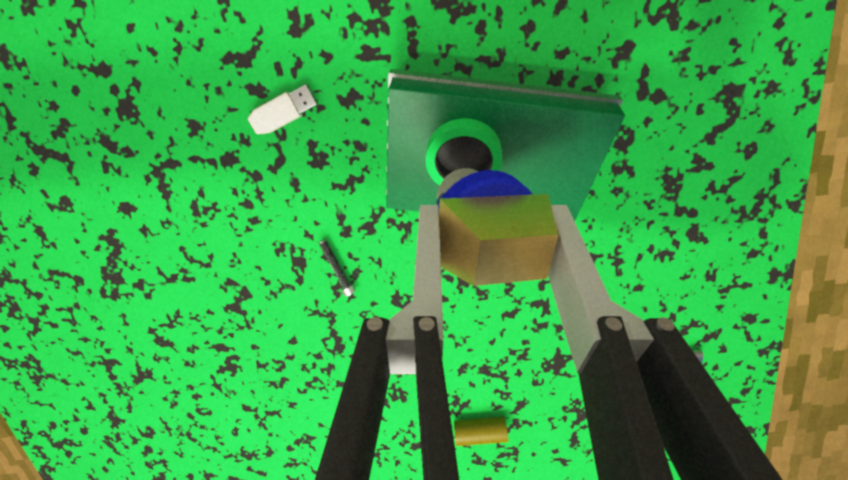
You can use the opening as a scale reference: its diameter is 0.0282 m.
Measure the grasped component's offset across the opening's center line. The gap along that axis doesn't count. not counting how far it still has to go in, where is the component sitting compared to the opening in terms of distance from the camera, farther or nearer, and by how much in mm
farther, 6 mm
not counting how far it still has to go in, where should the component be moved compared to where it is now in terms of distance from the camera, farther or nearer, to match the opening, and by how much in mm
nearer, 6 mm
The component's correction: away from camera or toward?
Toward the camera.
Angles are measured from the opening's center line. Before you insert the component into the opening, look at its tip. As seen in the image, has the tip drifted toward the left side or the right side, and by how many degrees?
The left side, 18.2 degrees
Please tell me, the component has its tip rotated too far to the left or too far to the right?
Too far to the left.
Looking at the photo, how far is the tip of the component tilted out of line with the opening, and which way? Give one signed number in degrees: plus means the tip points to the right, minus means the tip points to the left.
-18.2°
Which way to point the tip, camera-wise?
Toward the camera.
